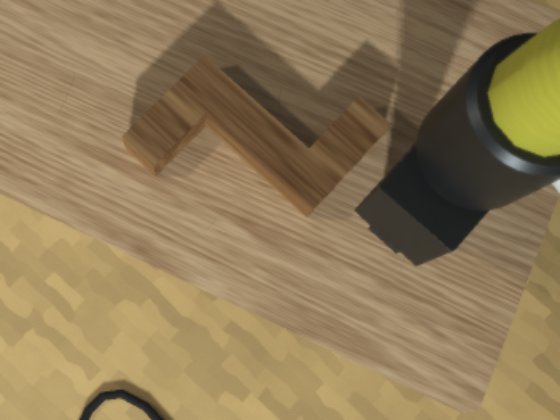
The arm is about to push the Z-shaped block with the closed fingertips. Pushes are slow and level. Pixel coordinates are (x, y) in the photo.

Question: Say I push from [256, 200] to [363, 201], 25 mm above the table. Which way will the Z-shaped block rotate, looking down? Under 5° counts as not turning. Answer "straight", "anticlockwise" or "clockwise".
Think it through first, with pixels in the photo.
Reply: In the photo, it goes mostly right.
The center of mass is at [255, 136].
The push's line passes below the center of mass.
Pushing right, below the center of mass, turns it counterclockwise.
Answer: anticlockwise
